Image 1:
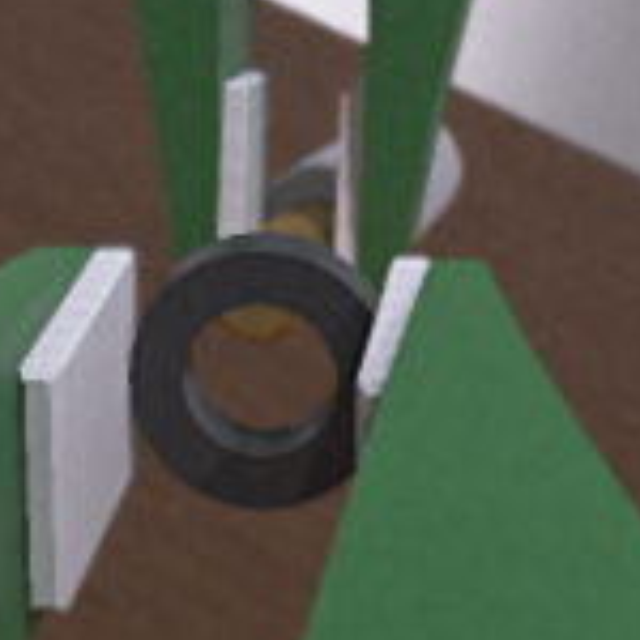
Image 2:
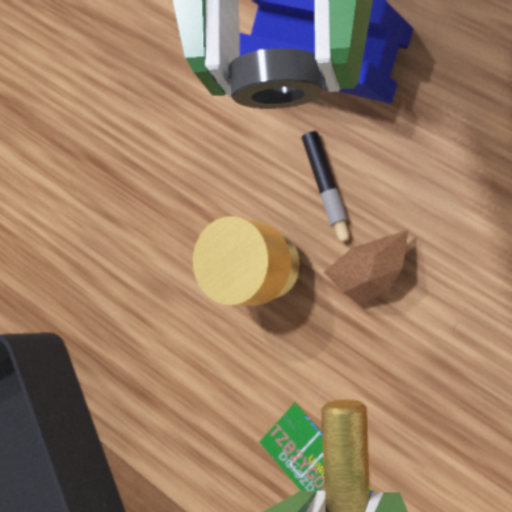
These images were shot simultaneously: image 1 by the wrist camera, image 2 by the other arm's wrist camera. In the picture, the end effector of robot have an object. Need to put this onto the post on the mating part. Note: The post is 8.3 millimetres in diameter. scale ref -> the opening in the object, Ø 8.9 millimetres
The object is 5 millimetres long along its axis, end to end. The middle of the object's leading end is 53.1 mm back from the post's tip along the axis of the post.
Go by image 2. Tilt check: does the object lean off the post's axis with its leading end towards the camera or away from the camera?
towards
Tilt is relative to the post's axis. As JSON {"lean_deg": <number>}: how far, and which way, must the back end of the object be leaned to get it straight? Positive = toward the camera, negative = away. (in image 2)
{"lean_deg": 8}
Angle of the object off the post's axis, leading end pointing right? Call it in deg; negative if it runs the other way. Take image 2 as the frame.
3
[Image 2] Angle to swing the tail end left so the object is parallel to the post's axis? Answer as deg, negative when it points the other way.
-3
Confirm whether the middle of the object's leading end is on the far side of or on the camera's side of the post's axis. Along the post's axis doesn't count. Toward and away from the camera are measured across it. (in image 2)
camera's side
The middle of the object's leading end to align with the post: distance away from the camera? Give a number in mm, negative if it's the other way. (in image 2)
1.8
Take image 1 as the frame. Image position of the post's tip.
(256, 292)
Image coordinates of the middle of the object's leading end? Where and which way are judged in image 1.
(266, 356)
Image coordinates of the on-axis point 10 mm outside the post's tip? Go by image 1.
(237, 309)
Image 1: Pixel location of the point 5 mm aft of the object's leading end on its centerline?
(260, 380)
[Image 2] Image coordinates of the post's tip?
(343, 403)
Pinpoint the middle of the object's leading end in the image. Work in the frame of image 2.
(278, 95)
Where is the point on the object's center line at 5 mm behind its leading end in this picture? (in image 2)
(275, 65)
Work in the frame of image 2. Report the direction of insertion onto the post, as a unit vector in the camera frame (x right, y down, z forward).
[0.04, 0.98, 0.19]
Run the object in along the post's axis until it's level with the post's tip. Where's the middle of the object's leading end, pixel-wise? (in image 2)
(294, 408)
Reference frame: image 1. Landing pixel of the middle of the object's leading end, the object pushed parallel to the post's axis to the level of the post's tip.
(360, 257)
